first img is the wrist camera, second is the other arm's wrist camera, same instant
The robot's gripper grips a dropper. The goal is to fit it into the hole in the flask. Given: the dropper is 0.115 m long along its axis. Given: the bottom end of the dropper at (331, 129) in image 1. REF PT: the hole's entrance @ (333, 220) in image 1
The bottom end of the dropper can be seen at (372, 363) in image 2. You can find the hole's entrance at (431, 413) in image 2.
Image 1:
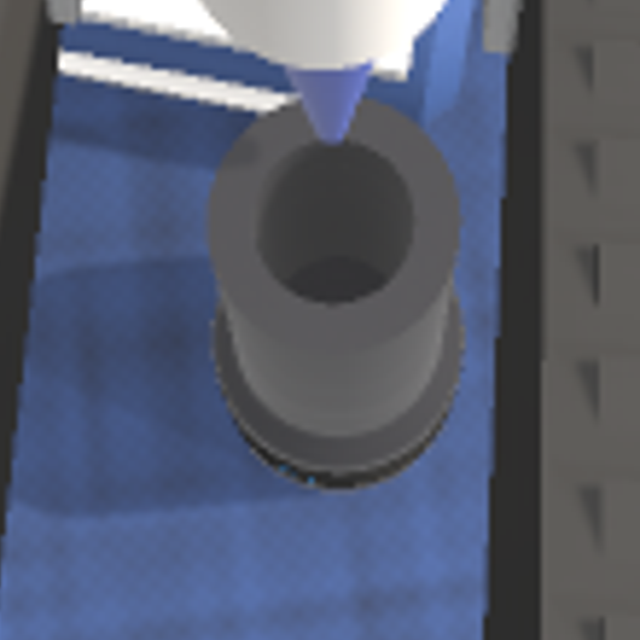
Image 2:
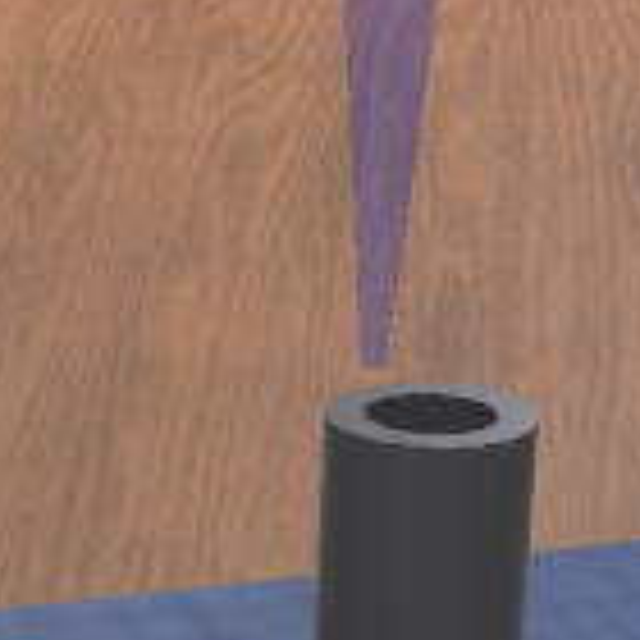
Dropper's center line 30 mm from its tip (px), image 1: (326, 17)
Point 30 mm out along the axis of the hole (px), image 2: (451, 68)
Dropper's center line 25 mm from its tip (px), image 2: (387, 73)
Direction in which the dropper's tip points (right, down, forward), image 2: [-0.01, 0.90, 0.45]
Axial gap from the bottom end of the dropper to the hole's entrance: 4.8 mm
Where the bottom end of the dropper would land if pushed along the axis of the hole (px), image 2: (370, 417)
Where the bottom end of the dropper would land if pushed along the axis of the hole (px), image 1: (331, 144)
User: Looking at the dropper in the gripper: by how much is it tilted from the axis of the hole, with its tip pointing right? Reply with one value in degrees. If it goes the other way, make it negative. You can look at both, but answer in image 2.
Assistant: 0.0
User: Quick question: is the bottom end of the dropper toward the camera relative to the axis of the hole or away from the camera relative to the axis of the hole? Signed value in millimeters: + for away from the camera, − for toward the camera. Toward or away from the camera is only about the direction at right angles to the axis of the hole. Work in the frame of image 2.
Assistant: -1.7
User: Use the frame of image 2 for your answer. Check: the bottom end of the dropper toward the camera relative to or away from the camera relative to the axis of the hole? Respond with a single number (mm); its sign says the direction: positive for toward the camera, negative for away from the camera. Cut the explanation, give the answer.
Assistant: +1.7
